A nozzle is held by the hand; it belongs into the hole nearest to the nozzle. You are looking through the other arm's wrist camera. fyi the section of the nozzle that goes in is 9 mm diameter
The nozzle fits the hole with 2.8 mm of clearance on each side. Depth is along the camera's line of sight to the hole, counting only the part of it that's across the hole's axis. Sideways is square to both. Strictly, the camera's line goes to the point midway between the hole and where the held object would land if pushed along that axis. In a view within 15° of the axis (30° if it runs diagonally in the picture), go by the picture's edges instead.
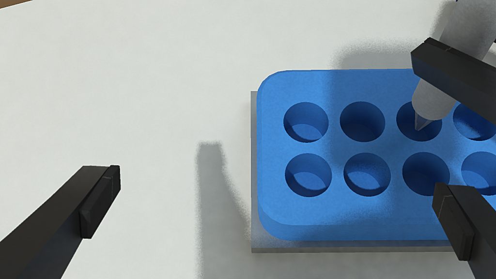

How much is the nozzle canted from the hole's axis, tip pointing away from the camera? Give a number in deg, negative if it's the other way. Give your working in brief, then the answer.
Tip at [417, 128]
50 mm back along its center line: [465, 40]
If it were straight, that would be at [465, 40]
The difference has a component of 0.1 px farther from the camera
At about 3.42 px/mm, that's 0.1 / 3.42 = 0.0 mm
Its top leans asin(0.0 / 50) = 0° that way
Answer: 0

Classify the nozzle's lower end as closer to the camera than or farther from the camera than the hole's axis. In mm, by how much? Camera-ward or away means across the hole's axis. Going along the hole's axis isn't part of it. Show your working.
Tip at [417, 128], hole at [419, 120]
Gap along the axis ≈ 0.2 mm
Pushed straight in, it lands at [417, 128]
Its miss has a component of 7.4 px closer to the camera
Scale that way ≈ 2.77 px/mm
Offset = 7.4 / 2.77 = 2.7 mm
Answer: Closer, 2.7 mm
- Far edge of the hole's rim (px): [428, 103]
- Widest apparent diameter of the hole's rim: 47 px
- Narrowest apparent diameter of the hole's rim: 40 px
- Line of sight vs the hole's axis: 29°
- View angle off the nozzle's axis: 29°
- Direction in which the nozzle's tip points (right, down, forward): [0.02, 0.41, 0.91]
